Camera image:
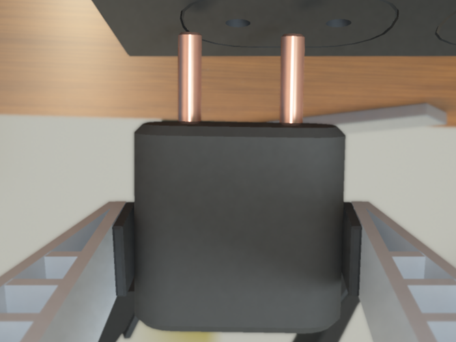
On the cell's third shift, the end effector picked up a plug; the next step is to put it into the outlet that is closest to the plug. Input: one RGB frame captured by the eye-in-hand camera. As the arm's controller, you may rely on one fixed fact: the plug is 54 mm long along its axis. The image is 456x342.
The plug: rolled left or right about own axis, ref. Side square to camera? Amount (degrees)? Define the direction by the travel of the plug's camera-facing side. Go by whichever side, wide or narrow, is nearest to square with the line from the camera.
Left, 1°
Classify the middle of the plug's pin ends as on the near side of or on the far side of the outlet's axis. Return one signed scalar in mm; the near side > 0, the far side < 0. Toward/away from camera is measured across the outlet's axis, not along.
+3
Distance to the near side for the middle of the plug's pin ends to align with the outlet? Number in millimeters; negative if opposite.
-3
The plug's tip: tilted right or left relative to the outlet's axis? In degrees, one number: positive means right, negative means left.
+1
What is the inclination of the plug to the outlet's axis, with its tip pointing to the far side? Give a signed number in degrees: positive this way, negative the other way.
-13
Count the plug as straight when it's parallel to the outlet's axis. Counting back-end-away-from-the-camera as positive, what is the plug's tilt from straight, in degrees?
13 degrees
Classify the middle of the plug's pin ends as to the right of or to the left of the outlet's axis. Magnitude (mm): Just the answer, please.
Left, 9 mm
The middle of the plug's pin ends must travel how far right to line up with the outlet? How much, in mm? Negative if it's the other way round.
+9
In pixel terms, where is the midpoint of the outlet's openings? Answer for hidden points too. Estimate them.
[288, 23]
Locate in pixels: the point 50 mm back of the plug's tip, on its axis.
[238, 296]
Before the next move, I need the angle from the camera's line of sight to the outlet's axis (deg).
72°
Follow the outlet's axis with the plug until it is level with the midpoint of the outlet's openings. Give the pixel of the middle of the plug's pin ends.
[241, 18]
